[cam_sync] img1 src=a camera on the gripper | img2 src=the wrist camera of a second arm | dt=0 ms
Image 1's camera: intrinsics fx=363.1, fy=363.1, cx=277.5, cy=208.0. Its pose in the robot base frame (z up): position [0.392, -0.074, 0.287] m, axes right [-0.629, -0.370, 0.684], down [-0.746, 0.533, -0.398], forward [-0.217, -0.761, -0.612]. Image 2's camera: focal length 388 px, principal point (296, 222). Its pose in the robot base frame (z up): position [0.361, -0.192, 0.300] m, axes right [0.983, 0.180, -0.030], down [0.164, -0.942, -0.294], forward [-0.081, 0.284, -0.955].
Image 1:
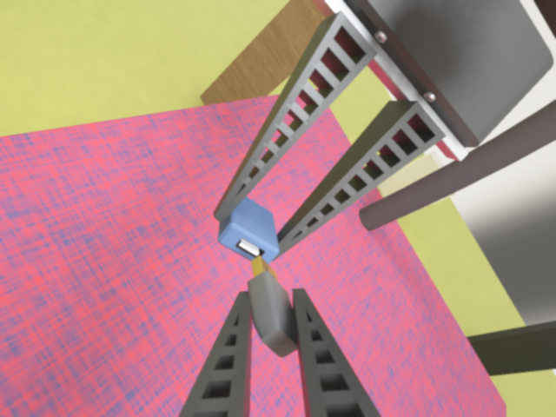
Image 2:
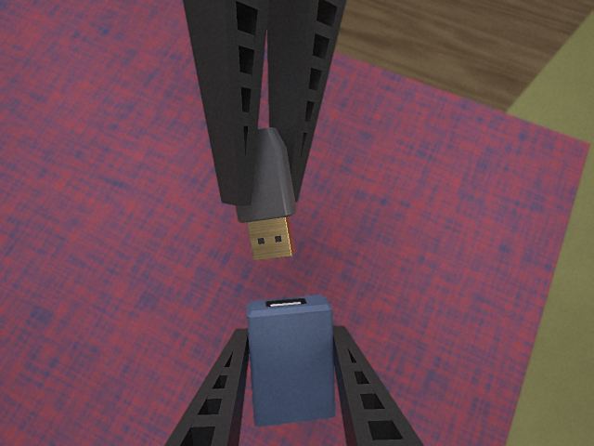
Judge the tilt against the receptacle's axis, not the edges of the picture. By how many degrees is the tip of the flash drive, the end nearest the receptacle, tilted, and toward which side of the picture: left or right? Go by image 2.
7° to the right

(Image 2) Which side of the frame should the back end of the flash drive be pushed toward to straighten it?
Right

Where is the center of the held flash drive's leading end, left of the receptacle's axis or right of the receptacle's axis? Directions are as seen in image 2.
Left

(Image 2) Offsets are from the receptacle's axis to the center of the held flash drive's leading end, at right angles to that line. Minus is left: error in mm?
-2.7 mm

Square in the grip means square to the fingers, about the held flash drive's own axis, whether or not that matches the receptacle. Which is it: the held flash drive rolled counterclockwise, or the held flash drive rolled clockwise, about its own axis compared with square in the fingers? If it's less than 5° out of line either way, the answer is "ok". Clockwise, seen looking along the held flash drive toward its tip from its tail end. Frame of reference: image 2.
Counterclockwise

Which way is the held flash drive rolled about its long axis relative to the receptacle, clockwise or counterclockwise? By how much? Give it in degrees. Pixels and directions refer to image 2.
Clockwise, 20°

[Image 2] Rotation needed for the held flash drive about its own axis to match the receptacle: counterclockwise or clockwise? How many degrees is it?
Counterclockwise, 20°

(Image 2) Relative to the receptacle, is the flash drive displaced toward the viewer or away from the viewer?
Toward the viewer

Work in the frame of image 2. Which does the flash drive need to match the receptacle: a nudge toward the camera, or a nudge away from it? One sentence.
It needs a nudge away from the camera.
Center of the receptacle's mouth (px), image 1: (250, 248)
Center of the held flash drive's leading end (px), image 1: (263, 267)
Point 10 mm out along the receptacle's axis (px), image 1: (250, 261)
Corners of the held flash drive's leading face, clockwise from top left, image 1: (250, 260), (259, 254), (276, 272), (267, 278)
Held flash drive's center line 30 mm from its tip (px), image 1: (276, 326)
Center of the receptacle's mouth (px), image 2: (285, 302)
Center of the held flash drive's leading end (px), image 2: (274, 256)
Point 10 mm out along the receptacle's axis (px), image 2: (284, 272)
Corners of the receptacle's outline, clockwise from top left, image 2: (266, 301), (303, 298), (306, 303), (266, 307)
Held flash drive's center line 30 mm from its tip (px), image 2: (257, 156)
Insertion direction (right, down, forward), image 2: [0.04, 0.99, 0.15]
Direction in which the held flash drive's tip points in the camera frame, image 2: [0.16, 0.98, 0.15]
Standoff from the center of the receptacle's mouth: 16.1 mm
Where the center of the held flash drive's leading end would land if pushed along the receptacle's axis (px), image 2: (277, 308)
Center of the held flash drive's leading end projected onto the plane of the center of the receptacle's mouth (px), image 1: (261, 245)

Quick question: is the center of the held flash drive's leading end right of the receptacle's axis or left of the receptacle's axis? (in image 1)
Right

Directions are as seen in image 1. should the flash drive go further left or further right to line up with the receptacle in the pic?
further left
